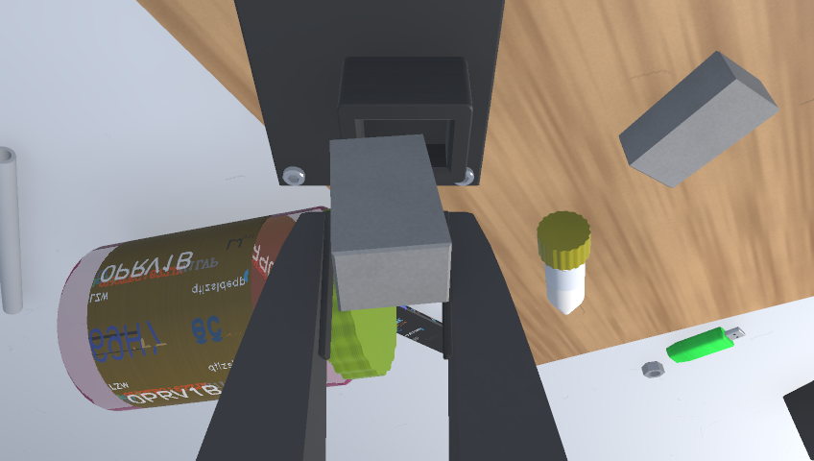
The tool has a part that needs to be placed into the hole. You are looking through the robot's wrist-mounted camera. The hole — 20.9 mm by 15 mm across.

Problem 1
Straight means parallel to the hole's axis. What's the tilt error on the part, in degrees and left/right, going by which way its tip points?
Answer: 5.9° left

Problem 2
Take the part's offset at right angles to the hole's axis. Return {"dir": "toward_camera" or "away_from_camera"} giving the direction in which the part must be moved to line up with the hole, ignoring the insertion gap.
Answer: {"dir": "away_from_camera"}

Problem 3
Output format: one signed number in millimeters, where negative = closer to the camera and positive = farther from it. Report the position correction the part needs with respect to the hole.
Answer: 3.8

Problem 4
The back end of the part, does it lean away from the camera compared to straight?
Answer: No

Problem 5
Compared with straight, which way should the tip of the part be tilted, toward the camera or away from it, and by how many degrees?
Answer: Toward the camera, 11.3°

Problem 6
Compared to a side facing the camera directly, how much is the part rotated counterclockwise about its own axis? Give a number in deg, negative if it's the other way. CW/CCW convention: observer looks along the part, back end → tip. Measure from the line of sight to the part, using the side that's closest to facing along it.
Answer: -3.9

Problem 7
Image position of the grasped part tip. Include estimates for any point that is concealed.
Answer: (377, 163)

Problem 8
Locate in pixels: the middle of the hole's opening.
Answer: (405, 147)

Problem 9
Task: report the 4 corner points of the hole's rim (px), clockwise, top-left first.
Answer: (359, 122), (450, 122), (446, 170), (363, 170)

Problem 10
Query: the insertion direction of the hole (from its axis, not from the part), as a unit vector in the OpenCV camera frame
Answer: [0.00, -0.77, 0.64]

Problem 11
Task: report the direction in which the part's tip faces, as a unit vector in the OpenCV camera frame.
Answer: [-0.11, -0.63, 0.77]

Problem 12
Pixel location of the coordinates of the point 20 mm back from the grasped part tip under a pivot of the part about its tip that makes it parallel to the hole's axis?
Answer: (374, 232)

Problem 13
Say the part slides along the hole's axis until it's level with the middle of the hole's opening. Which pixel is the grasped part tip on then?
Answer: (379, 134)
